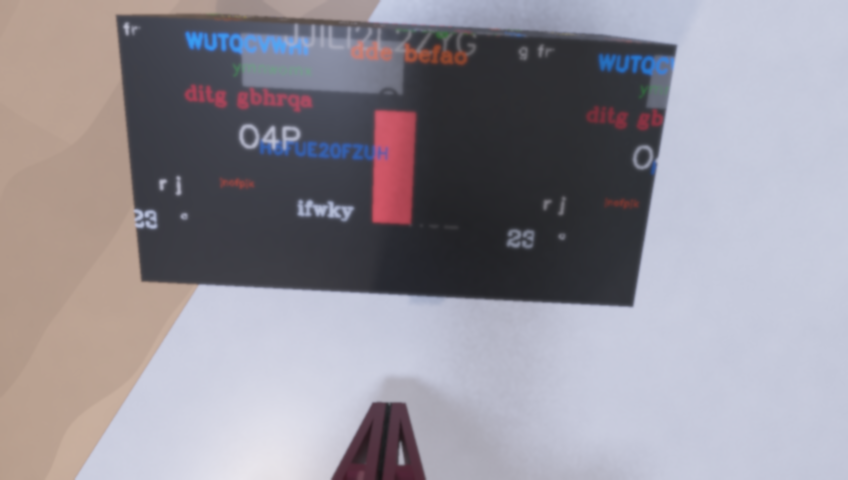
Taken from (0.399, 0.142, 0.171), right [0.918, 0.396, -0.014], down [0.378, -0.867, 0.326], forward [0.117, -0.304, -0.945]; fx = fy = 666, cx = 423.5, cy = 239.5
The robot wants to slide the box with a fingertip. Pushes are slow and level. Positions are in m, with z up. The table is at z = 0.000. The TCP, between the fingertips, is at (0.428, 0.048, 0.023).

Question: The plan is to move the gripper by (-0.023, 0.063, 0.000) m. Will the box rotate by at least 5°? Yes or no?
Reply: No

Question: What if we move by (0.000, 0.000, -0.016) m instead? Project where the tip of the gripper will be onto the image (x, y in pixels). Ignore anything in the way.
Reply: (392, 377)
